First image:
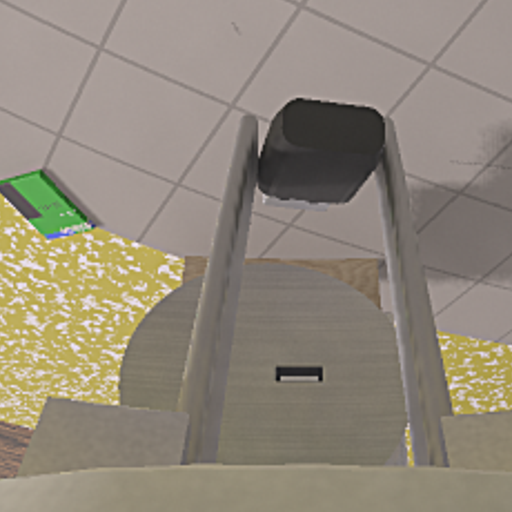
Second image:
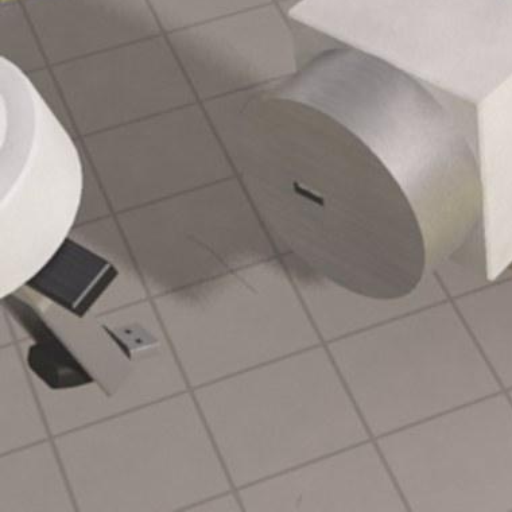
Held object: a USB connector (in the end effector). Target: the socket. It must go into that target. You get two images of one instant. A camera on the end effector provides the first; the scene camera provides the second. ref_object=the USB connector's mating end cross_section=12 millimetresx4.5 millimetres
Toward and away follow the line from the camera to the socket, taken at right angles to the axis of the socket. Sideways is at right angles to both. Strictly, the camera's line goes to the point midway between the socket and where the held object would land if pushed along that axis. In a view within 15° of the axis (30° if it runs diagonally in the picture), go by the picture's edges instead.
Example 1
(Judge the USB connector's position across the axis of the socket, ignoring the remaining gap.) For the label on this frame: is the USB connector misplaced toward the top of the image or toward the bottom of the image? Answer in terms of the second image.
Bottom
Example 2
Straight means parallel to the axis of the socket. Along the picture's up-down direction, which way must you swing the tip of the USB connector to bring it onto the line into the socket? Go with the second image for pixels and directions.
Upward
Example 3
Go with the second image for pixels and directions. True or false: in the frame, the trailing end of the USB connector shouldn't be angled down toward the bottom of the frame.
False
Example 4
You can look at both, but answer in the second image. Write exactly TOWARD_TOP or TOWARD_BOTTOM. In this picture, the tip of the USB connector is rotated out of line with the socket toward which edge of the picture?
TOWARD_BOTTOM
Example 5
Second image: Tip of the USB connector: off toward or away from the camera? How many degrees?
Away, 11°
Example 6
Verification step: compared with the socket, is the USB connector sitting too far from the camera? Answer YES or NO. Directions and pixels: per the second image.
YES
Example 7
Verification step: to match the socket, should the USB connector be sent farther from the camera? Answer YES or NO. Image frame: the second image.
NO
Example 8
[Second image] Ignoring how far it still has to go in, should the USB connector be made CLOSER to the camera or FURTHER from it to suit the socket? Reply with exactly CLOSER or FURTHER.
CLOSER
